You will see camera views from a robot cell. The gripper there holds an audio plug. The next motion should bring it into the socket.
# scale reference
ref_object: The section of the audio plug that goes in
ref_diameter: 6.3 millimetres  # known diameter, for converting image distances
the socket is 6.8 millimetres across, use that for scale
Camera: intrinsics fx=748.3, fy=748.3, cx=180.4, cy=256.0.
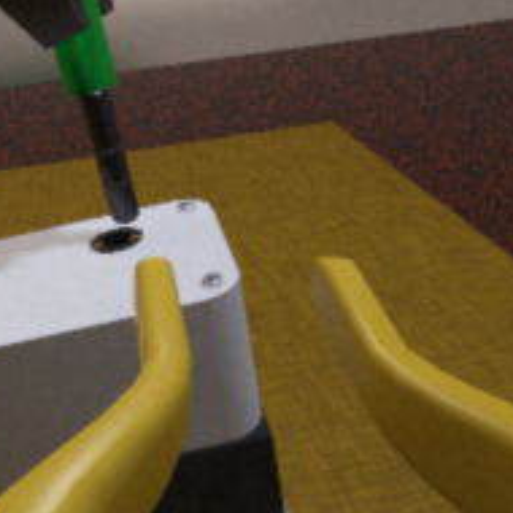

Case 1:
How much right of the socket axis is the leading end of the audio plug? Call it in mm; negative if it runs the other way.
+3.3
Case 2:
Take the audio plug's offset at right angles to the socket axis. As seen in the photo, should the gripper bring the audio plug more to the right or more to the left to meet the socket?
It should bring it more to the left.
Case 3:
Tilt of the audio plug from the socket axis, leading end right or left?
Right
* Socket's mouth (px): (116, 239)
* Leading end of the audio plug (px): (127, 220)
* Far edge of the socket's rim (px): (115, 233)
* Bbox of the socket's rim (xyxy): [101, 232, 131, 247]
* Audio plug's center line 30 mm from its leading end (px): (91, 87)
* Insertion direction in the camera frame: [0.18, 0.87, 0.46]
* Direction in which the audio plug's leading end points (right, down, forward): [0.21, 0.88, 0.43]
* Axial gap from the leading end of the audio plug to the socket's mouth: 3.5 mm
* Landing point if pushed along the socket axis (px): (130, 234)
